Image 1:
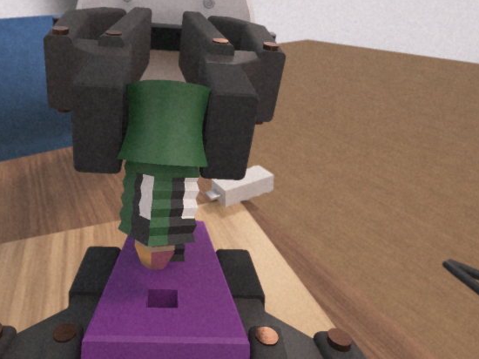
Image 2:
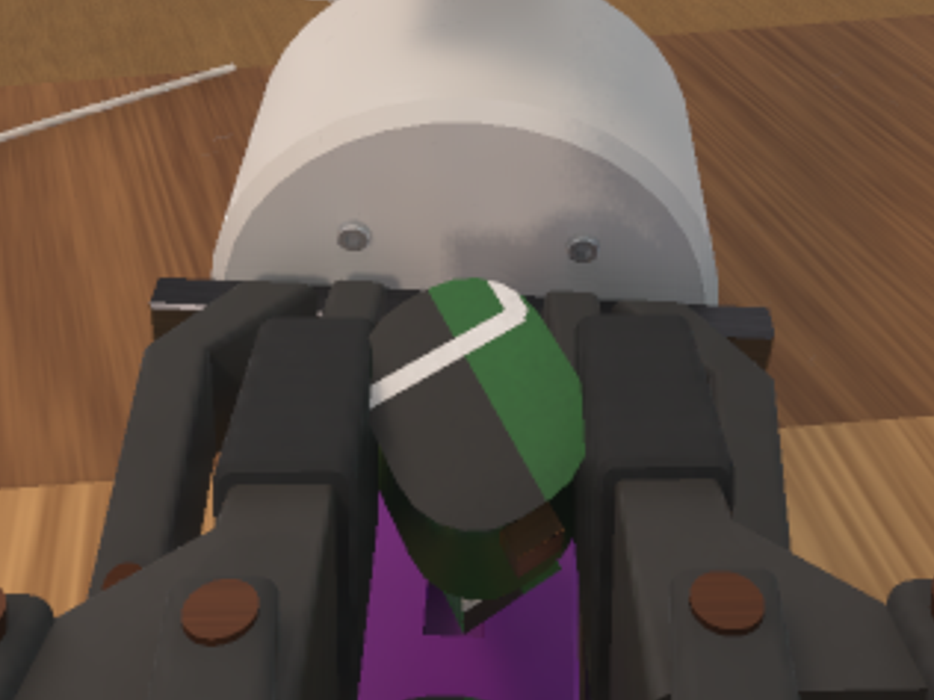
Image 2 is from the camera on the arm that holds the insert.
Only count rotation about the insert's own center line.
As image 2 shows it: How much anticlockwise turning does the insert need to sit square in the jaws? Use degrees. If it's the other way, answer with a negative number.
-29
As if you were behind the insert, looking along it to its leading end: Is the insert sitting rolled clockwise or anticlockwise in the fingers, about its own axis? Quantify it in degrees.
anticlockwise, 29 degrees
